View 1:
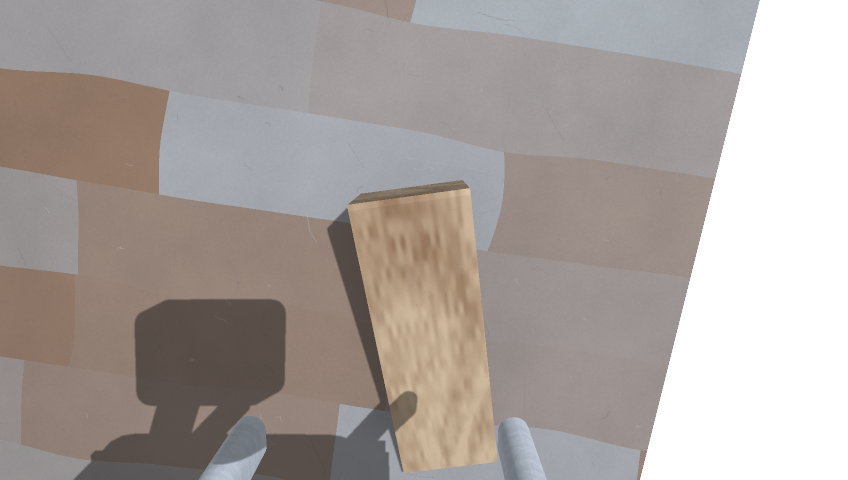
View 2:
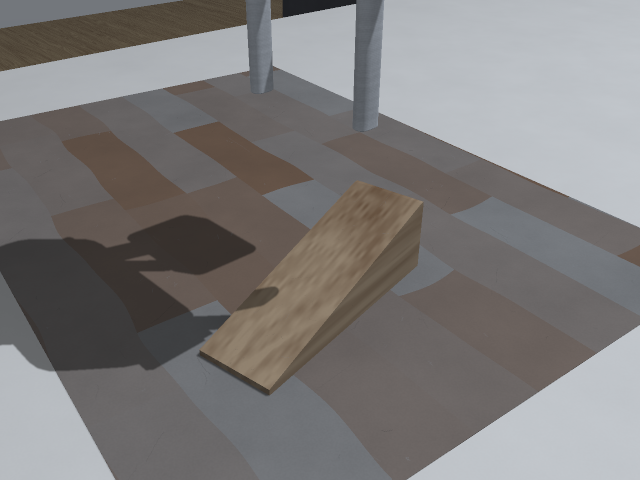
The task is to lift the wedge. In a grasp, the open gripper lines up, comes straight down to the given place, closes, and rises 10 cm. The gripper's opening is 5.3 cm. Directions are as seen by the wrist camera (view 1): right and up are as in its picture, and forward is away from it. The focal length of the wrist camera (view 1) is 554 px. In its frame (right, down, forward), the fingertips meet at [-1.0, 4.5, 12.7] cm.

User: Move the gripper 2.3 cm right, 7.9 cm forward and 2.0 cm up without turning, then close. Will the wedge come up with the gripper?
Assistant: No
